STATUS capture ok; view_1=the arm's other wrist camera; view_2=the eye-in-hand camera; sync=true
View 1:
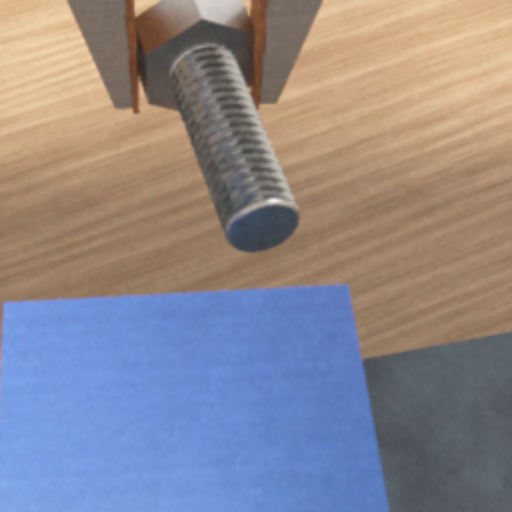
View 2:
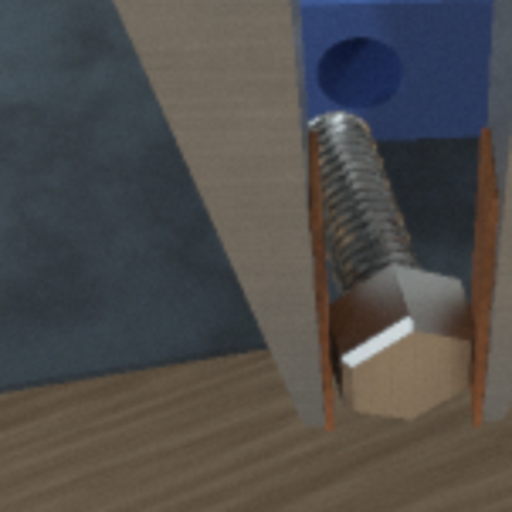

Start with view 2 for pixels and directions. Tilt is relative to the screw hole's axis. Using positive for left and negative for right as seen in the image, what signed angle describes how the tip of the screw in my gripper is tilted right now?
11°
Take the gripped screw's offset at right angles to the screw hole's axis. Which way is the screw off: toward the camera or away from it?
Toward the camera, 3.0 mm.
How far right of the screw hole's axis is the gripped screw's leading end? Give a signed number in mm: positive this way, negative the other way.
-4.0
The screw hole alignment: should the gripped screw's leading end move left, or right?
right
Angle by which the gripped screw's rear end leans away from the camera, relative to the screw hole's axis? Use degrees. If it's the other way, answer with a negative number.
-1
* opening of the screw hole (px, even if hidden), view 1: (240, 342)
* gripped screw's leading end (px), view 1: (264, 228)
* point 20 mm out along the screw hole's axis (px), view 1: (227, 214)
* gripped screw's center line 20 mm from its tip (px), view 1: (219, 115)
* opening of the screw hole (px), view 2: (359, 74)
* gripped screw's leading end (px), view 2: (332, 142)
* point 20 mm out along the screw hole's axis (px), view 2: (368, 191)
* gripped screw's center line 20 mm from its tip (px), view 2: (373, 262)
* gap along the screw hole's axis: 14.8 mm
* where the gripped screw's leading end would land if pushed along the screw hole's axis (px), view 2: (327, 56)
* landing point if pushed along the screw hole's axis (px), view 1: (276, 326)
